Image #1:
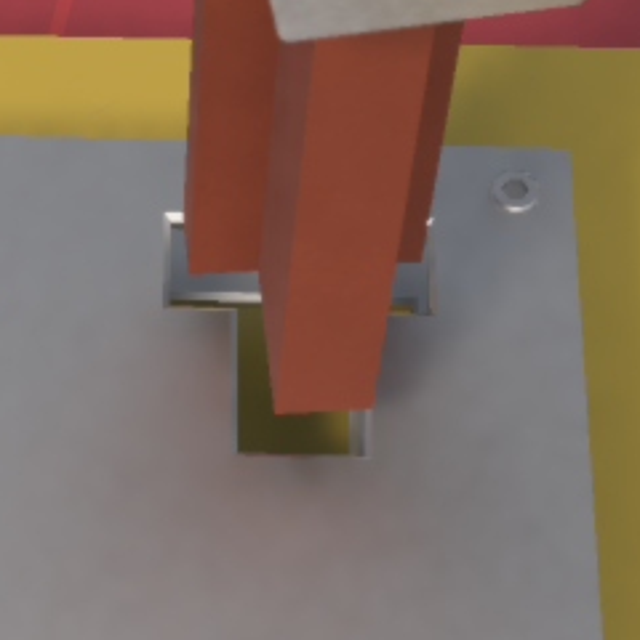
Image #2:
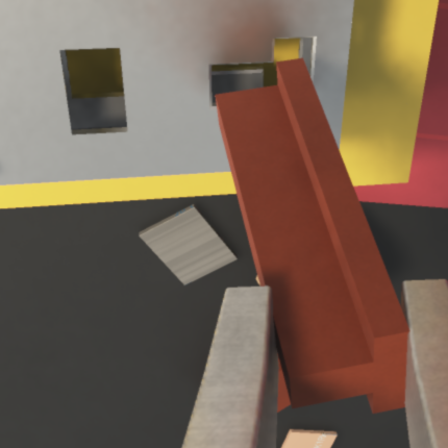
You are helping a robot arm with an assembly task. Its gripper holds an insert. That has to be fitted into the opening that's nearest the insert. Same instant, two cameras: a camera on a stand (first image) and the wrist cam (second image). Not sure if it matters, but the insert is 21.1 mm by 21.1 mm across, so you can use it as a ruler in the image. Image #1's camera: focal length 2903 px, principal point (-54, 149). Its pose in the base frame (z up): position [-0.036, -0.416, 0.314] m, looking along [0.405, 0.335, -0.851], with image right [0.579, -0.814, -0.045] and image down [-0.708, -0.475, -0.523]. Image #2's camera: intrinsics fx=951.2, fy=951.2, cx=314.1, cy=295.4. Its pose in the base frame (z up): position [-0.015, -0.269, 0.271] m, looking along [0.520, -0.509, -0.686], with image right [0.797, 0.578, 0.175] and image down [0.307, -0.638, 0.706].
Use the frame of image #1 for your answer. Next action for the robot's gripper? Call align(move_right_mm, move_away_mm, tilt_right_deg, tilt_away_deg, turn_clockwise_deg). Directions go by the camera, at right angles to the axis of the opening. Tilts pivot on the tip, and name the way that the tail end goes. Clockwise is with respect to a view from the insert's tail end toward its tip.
align(-0.6, 1.0, 0, -2, 5)
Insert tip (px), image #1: (310, 308)
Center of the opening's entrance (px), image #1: (300, 333)
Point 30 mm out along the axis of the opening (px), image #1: (321, 165)
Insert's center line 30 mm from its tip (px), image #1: (333, 120)
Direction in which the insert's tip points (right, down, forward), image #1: [0.04, 0.56, 0.83]
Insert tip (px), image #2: (261, 103)
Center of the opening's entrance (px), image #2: (261, 85)
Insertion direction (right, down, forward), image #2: [-0.18, -0.71, 0.69]
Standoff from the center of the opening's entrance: 7 mm
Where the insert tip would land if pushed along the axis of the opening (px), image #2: (257, 87)
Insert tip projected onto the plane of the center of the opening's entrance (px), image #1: (305, 344)
